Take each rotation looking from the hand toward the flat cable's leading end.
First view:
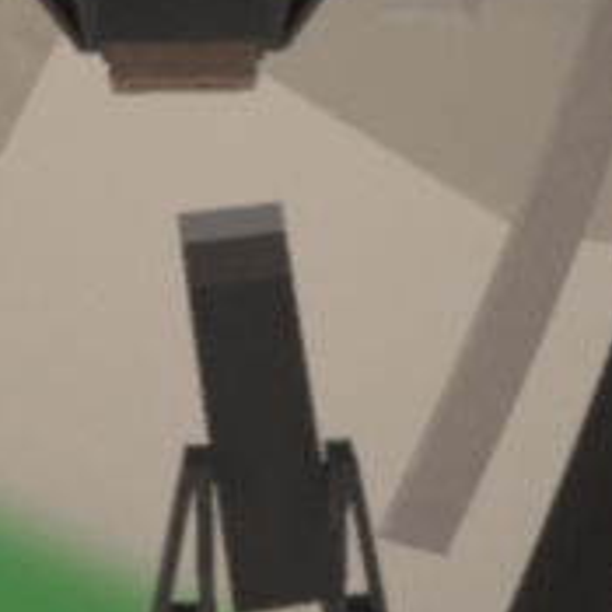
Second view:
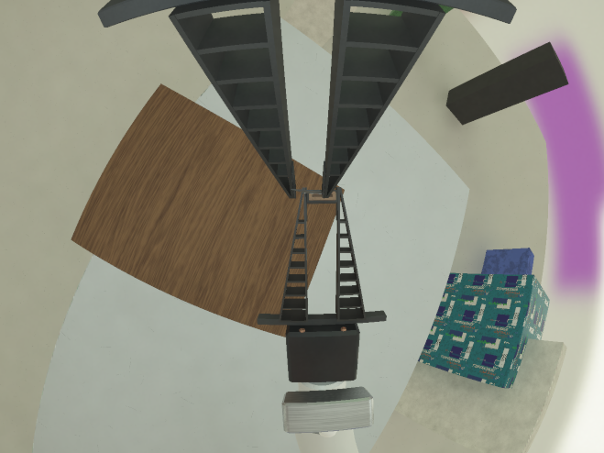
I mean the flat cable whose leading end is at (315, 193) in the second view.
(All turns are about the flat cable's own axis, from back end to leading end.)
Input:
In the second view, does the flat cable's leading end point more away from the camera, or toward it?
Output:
away
